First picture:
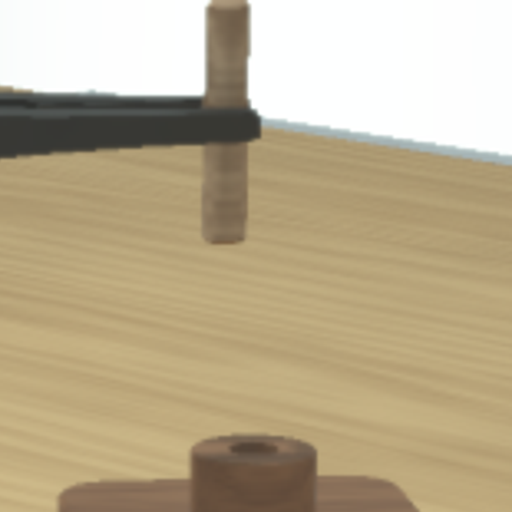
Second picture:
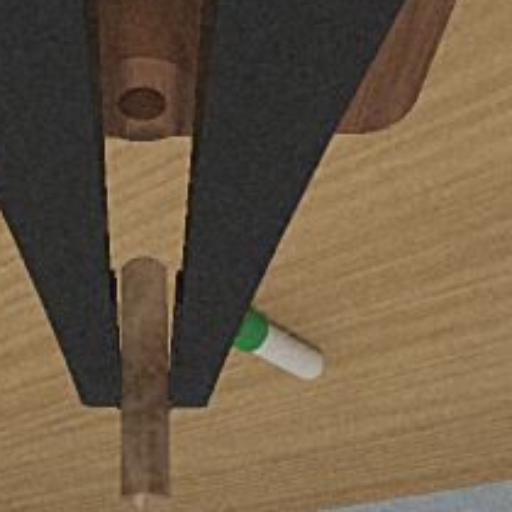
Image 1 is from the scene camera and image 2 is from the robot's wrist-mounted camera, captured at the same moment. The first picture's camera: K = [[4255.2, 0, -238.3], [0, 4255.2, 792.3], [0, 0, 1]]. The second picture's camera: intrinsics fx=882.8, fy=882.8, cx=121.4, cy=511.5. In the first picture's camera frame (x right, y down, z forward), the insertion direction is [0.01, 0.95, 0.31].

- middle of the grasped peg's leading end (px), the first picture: [223, 241]
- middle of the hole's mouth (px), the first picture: [253, 448]
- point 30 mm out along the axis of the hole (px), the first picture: [258, 265]
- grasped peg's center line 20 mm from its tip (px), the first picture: [226, 115]
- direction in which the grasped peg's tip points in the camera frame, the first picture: [0.01, 0.95, 0.30]
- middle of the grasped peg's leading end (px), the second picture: [143, 267]
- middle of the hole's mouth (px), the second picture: [142, 104]
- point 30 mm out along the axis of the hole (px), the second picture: [139, 262]
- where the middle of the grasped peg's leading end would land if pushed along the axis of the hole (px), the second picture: [146, 80]
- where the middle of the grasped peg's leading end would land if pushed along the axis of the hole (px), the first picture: [219, 448]
